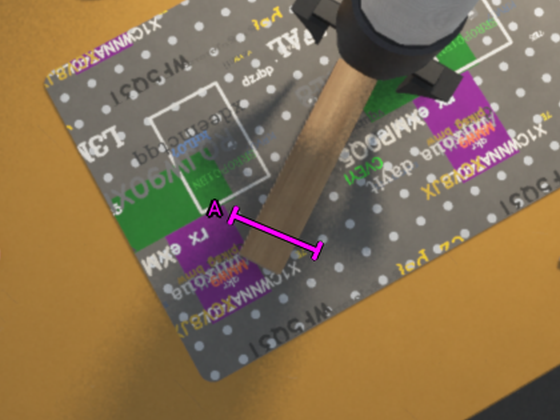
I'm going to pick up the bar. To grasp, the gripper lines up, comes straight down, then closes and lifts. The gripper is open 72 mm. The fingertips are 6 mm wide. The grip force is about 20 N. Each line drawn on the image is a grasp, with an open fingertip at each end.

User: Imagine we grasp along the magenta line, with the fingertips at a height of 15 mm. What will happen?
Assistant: It's held firmly, and lifts cleanly.
